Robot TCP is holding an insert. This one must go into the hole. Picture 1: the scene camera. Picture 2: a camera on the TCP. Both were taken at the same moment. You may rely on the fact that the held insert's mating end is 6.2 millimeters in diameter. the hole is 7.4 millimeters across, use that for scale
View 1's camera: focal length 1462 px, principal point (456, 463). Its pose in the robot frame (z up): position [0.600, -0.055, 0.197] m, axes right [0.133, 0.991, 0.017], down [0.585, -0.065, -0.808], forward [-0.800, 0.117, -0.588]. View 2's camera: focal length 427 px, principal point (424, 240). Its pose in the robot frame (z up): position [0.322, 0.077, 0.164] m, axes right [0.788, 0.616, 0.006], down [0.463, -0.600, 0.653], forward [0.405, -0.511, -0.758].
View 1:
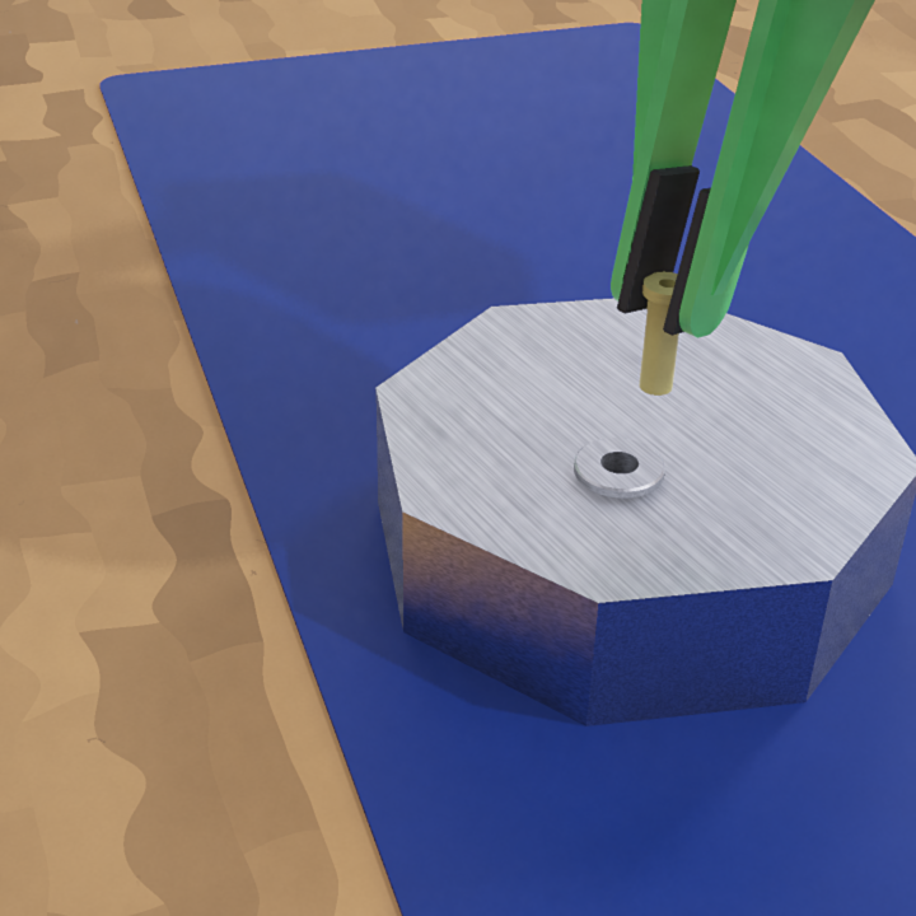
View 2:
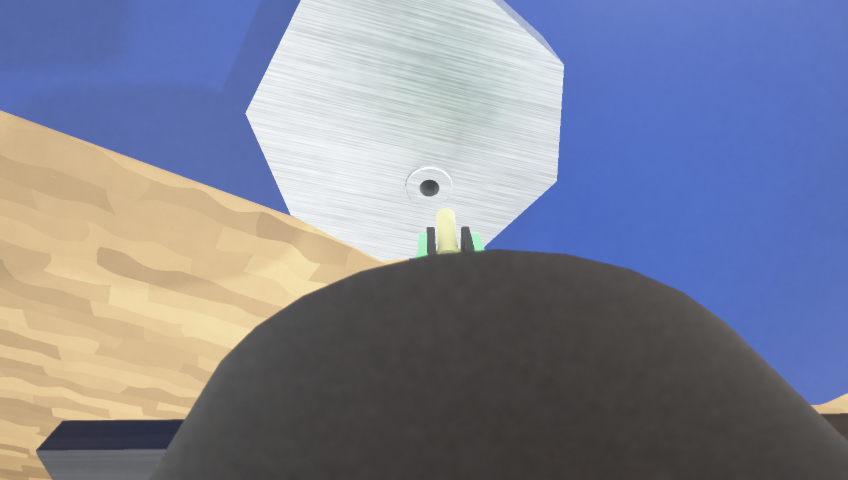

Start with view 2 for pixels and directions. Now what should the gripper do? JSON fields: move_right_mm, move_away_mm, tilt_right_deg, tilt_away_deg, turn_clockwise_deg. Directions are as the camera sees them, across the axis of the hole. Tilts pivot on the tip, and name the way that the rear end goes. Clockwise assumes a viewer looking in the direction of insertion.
{"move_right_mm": -5.1, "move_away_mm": 1.5, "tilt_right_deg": 0, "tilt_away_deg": 0, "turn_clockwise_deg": 0}
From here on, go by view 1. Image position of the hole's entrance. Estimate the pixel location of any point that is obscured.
(619, 462)
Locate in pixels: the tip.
(655, 386)
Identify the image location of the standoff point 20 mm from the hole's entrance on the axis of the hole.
(628, 375)
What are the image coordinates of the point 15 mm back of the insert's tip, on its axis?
(663, 315)
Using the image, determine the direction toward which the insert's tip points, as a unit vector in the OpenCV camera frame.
[-0.02, 0.81, 0.59]
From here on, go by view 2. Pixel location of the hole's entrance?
(429, 188)
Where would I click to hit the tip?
(445, 215)
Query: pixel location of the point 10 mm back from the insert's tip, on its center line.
(446, 235)
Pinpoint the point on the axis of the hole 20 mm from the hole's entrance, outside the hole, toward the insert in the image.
(430, 221)
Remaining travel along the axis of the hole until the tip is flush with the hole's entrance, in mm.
19.0 mm
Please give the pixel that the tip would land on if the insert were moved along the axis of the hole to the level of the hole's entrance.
(443, 183)
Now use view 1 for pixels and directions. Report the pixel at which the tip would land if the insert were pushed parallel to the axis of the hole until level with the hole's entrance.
(646, 469)
